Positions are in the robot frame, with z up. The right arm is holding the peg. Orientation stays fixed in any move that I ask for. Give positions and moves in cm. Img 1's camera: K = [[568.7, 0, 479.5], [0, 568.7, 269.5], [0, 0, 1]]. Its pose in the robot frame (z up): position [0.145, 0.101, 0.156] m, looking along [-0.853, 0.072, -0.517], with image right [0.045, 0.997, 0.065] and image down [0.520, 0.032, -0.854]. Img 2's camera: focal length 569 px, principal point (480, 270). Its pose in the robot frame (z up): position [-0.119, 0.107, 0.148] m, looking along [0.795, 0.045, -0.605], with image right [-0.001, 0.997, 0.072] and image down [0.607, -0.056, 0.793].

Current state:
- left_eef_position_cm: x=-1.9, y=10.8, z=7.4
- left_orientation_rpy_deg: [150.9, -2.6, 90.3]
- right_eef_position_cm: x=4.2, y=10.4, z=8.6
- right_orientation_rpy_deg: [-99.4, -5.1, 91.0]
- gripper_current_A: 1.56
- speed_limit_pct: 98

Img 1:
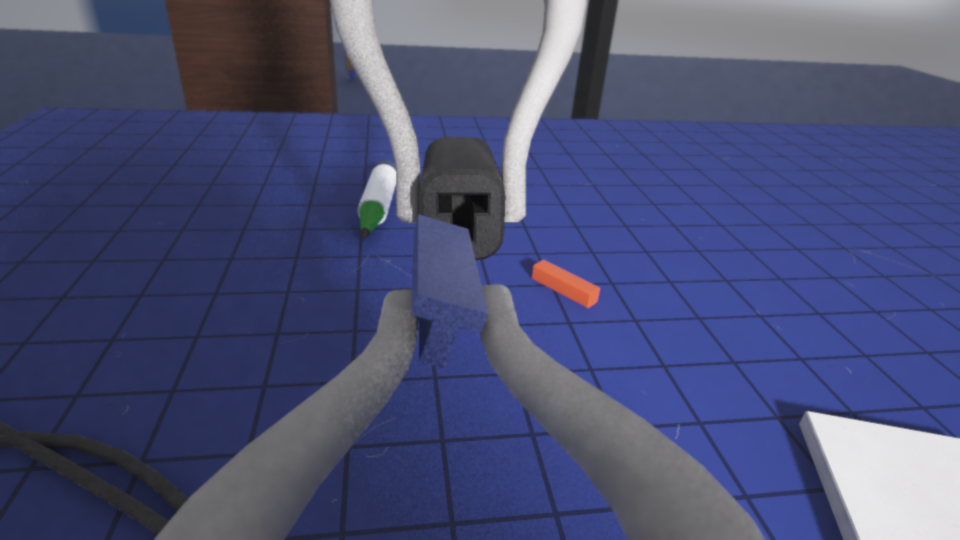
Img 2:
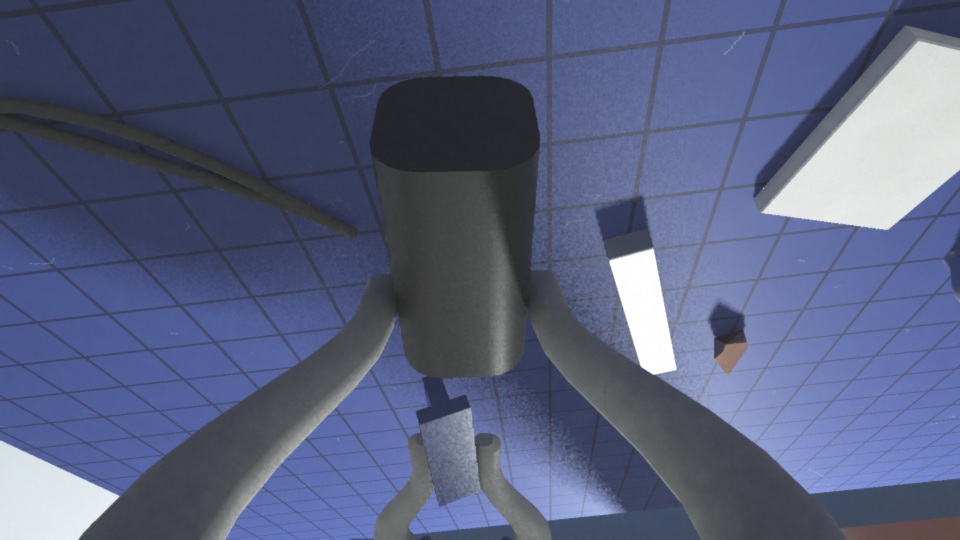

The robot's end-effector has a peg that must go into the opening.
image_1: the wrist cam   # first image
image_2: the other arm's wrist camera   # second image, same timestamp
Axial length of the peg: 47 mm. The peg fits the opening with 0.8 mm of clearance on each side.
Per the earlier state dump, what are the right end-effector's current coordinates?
x=4.2, y=10.4, z=8.6
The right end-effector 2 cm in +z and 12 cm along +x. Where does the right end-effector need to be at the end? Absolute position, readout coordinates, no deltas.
x=16.2, y=10.4, z=10.6
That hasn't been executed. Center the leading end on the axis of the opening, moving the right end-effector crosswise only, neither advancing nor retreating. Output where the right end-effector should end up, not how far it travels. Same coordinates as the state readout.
x=4.2, y=11.2, z=8.5
